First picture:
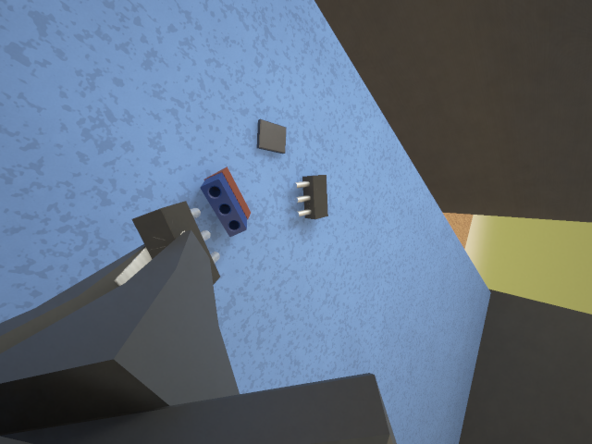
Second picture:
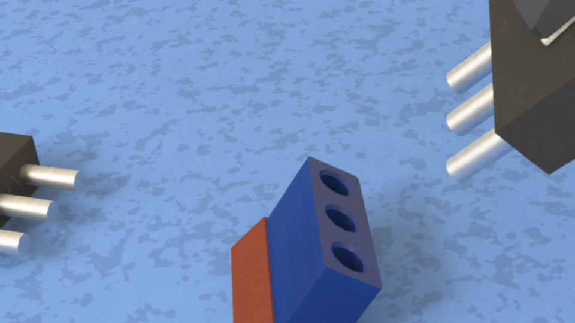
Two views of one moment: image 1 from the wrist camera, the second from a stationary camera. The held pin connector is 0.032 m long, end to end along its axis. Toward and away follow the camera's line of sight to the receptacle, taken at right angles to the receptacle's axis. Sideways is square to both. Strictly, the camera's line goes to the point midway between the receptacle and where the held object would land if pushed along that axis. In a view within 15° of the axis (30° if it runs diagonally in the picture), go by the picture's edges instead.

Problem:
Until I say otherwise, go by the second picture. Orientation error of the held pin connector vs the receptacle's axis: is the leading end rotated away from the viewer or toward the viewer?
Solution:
away
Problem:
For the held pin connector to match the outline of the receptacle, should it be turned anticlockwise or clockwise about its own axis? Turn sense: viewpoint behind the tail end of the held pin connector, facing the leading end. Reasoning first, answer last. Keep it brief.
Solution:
Across its leading end, its midline runs from (446, 118) to (463, 131)
Matched to the receptacle, that would run from (446, 119) to (463, 131)
So it's rolled about 2° clockwise
So: anticlockwise
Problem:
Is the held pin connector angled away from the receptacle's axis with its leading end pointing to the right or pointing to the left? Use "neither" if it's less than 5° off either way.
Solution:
left
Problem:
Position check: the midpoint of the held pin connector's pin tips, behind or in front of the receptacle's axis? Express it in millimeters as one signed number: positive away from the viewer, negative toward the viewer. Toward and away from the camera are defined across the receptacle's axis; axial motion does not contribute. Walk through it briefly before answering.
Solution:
The second picture: leading end at (455, 125), receptacle at (342, 218)
The first picture: leading end at (206, 234), receptacle at (224, 209)
Let g be the gap along the axis, d the offset away from the second picture's camera, and s the offset to the right in the second picture
s ≈ 6.9 mm
In the second picture it looks 25.4 mm out along the axis: 0.89 g + 0.46 d - 0.01 s = 25.4
In the first picture it looks 14.5 mm out along the axis: 0.36 g + 0.9 d + 0.23 s = 14.5
Solving: g = 26.7 mm, d = 3.7 mm
So: 3.7
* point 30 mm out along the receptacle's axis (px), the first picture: (219, 231)
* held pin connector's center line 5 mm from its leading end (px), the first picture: (201, 237)
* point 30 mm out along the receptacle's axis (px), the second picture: (429, 94)
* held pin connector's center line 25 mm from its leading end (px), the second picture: (564, 47)
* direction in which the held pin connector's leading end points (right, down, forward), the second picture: [-0.64, 0.50, 0.58]
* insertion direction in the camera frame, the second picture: [-0.49, 0.75, 0.45]
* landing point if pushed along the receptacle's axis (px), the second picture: (377, 232)
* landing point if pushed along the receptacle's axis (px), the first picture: (213, 214)
